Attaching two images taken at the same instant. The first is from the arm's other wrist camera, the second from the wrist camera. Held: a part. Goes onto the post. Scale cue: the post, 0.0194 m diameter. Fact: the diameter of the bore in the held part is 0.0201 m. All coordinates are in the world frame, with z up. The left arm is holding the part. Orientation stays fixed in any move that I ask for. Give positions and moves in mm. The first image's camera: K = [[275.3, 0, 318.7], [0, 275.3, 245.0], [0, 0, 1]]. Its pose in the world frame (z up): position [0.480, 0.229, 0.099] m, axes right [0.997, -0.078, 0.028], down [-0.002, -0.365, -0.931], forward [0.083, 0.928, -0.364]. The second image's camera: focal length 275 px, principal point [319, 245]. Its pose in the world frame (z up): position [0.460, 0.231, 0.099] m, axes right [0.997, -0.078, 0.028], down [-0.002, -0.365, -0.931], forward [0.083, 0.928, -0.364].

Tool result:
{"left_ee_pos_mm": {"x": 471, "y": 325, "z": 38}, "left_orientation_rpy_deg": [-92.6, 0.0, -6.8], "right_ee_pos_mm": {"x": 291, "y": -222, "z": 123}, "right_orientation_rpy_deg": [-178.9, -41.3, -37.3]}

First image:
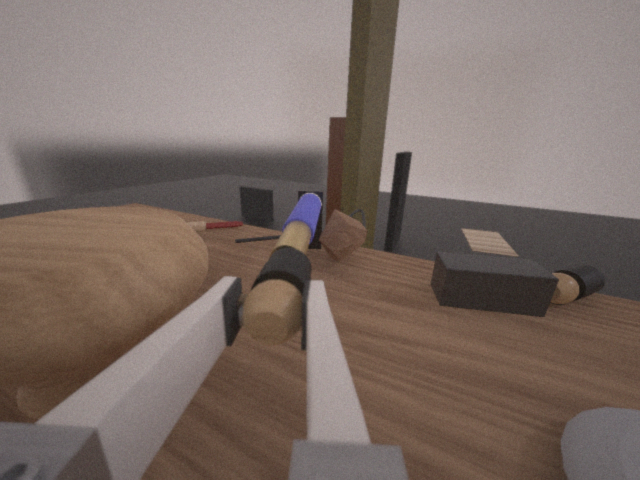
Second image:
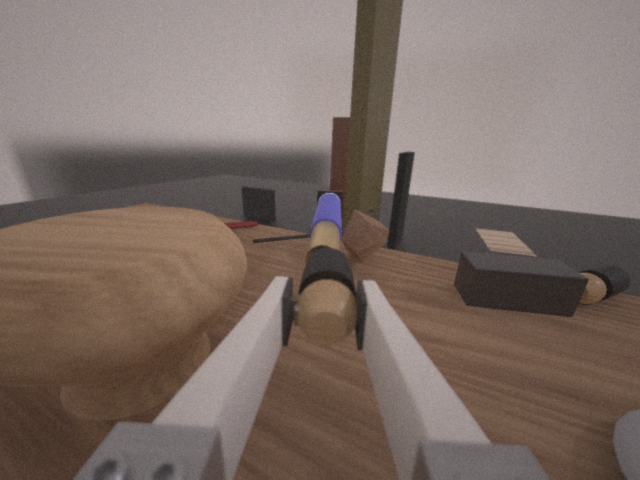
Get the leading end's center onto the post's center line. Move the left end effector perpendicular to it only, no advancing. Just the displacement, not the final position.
{"x": -3, "y": 0, "z": 0}
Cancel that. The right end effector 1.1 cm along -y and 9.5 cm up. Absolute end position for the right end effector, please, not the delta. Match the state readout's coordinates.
{"x": 291, "y": -233, "z": 218}
